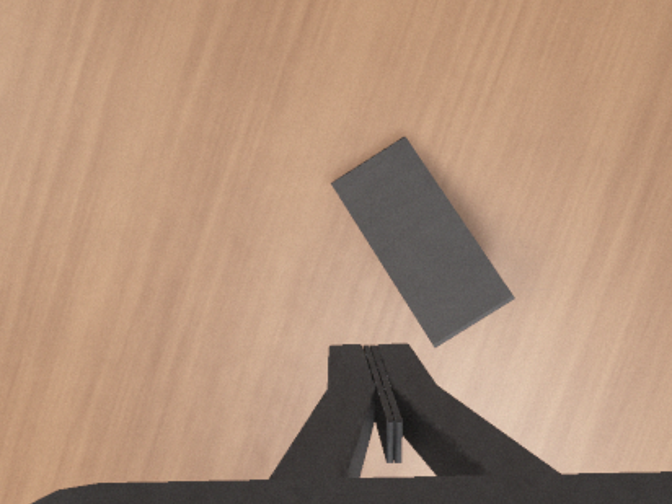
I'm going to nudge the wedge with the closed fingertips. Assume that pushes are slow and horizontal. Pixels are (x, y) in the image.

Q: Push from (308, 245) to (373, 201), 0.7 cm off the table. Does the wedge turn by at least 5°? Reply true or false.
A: true
